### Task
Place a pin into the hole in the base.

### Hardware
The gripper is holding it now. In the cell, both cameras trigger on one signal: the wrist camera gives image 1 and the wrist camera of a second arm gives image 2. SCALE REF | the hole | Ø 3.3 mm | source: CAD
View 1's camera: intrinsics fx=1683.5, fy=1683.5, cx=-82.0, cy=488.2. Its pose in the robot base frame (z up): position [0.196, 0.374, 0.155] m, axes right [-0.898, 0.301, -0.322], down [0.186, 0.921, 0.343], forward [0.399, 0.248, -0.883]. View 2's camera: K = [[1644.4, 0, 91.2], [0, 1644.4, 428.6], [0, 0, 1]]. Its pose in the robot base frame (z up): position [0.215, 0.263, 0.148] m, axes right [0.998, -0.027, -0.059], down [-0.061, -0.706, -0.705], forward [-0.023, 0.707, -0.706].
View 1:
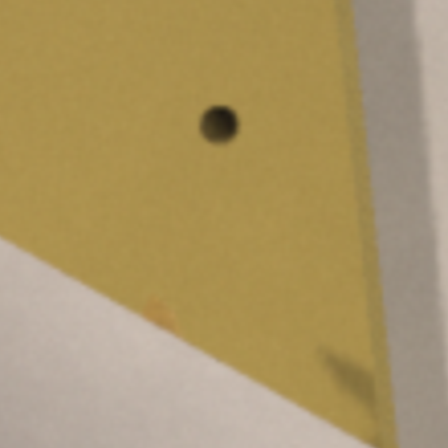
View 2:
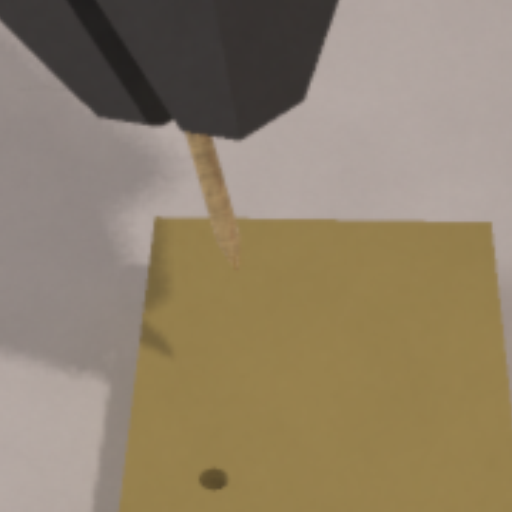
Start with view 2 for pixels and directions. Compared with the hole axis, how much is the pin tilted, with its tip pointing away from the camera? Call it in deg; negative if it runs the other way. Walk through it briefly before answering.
If it were straight, the pin would be seen about 50° from end-on
It's seen about 64° from end-on
Its rear end leans 64 - 50 = 14° away from the camera, so its tip points towards the camera
Answer: -14

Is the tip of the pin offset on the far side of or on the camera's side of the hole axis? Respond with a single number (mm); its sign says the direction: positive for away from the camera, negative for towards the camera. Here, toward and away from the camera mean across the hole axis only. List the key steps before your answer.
View 2: tip at (237, 270), hole at (213, 479)
View 1: tip at (152, 297), hole at (219, 125)
Let g be the gap along the axis, d the offset away from view 2's camera, and s the offset to the right in view 2
s ≈ 2.6 mm
In view 2 it looks 21.8 mm out along the axis: 0.68 g + 0.73 d - 0.01 s = 21.8
In view 1 it looks 5.9 mm across the axis (down is positive): 0.85 d - 0.53 s = 5.9
Solving: g = 22.9 mm, d = 8.6 mm
Answer: 8.6

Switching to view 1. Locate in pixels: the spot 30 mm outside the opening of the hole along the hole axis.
(145, 194)

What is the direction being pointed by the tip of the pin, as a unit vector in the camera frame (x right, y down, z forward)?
[0.02, -0.50, 0.87]

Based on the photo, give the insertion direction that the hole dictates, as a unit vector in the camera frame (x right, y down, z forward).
[0.32, -0.34, 0.88]

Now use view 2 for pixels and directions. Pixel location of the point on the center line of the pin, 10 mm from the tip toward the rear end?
(213, 185)

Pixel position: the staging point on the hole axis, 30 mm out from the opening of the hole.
(211, 270)

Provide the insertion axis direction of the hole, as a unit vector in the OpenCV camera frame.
[0.06, 0.71, 0.71]

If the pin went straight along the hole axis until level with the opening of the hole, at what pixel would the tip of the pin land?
(237, 424)

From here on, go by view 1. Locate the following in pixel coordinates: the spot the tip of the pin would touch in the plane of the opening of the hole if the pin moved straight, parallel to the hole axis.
(206, 232)
